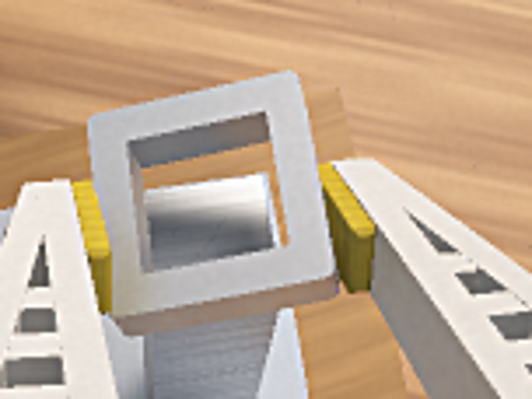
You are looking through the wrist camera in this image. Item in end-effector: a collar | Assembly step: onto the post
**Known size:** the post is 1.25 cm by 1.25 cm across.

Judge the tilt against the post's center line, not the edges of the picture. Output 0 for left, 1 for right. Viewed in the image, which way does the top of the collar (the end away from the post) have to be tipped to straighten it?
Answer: 1
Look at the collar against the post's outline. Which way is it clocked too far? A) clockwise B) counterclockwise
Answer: A
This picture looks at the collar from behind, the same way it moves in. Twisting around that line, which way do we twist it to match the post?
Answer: Counterclockwise.
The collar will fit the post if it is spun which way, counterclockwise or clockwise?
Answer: counterclockwise
